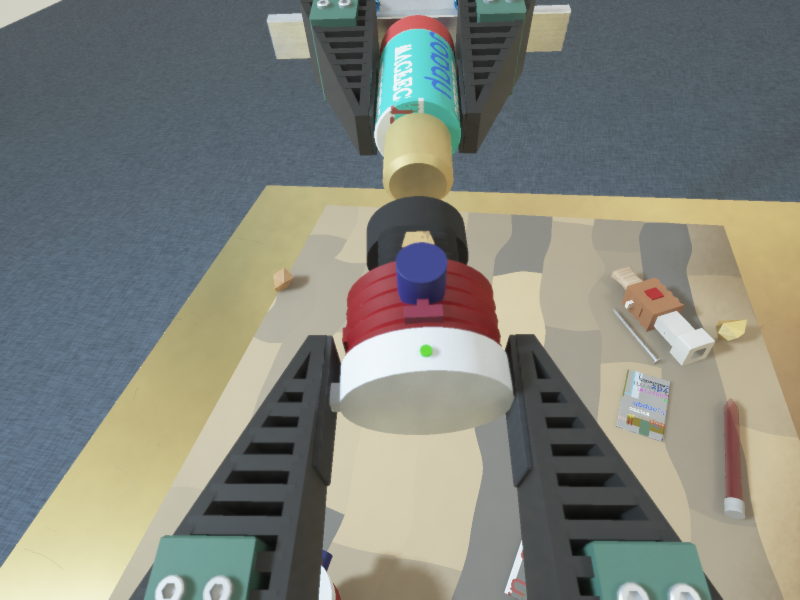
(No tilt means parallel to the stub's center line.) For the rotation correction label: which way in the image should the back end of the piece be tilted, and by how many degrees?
Left, 3°

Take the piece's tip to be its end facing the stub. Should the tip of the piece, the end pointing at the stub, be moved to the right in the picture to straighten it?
Yes

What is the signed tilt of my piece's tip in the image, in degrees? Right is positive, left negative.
-3°

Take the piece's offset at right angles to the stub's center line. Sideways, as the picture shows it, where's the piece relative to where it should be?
Too far left

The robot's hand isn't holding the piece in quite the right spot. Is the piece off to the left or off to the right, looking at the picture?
It's off to the left.

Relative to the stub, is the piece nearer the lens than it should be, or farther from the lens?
Farther

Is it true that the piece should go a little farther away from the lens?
No

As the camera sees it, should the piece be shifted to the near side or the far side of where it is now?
the near side
